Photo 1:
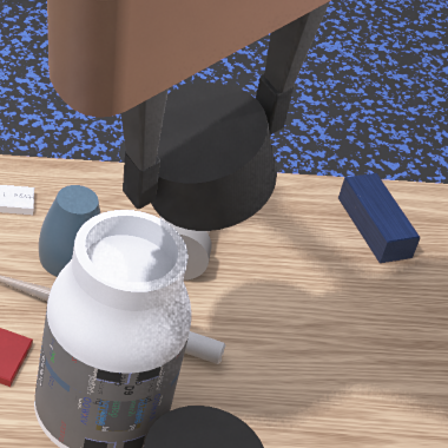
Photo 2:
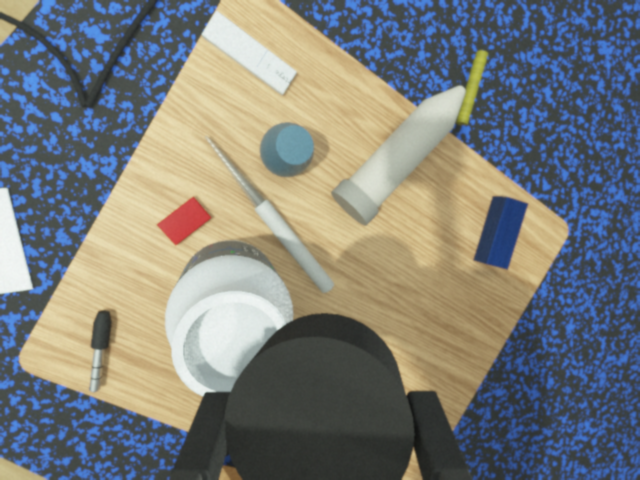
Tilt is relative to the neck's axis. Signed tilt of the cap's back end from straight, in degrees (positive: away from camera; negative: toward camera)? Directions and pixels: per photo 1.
-9.9°
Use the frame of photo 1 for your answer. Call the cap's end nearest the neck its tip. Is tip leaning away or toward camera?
away
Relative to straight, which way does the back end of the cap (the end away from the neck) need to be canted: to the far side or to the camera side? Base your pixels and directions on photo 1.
Far side
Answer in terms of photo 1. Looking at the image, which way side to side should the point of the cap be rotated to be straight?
Left
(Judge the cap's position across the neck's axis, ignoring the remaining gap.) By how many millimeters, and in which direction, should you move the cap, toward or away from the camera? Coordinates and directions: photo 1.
18.5 mm toward the camera
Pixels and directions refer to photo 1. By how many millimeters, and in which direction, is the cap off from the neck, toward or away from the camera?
18.5 mm away from the camera
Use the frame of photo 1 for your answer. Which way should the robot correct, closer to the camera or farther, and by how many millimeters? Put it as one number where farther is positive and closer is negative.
-18.5 mm
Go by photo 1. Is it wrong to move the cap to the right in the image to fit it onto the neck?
Yes
